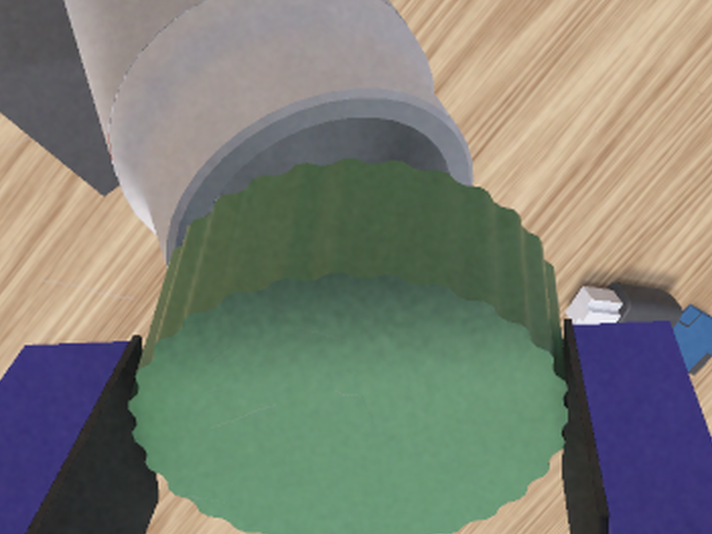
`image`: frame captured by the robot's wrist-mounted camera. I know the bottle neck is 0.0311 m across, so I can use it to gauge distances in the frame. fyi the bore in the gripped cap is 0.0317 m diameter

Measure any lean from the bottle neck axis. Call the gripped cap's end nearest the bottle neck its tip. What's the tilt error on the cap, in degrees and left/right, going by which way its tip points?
23° right

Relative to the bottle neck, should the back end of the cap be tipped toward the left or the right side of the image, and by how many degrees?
Toward the right side, 23 degrees

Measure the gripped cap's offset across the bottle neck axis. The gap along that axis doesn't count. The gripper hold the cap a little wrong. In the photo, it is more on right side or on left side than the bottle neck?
Left side

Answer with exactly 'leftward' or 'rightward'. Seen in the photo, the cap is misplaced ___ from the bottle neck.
leftward

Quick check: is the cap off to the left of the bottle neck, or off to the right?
It's off to the left.

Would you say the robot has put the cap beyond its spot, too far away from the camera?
Yes

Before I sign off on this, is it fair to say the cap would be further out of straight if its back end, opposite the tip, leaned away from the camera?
No
